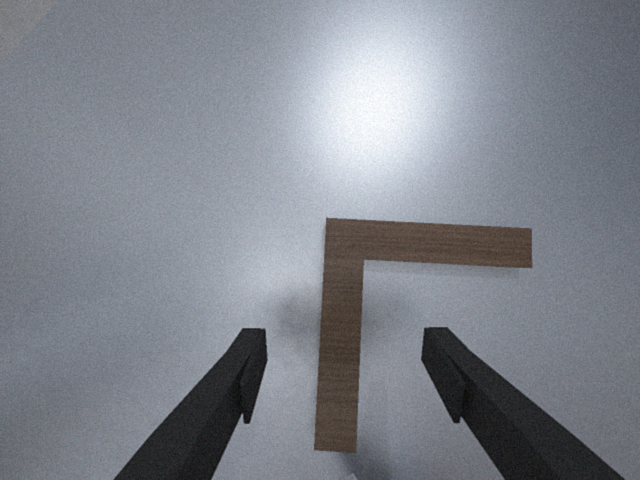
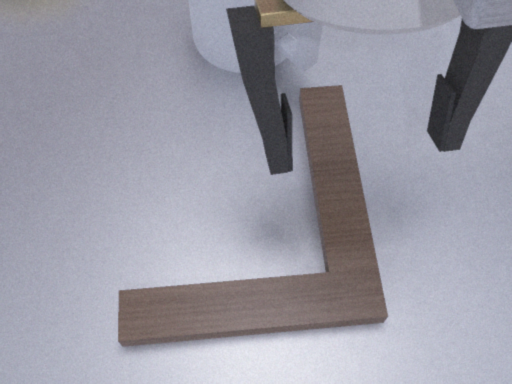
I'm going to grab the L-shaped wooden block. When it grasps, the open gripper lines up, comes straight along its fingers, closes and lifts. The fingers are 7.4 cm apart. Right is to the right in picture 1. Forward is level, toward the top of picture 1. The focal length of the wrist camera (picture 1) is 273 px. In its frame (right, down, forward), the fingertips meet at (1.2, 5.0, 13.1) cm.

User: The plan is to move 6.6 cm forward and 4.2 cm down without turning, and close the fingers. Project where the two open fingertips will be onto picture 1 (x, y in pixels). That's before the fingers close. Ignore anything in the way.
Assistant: (282, 222) and (395, 221)

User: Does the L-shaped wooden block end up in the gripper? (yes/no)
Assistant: no

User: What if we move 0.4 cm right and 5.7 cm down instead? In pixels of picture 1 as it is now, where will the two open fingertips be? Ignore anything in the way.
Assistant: (289, 320) and (397, 319)

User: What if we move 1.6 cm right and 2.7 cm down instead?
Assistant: (304, 330) and (432, 330)

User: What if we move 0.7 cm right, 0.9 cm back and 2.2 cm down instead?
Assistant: (286, 348) and (420, 347)

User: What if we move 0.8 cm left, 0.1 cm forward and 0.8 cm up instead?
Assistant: (246, 347) and (411, 347)
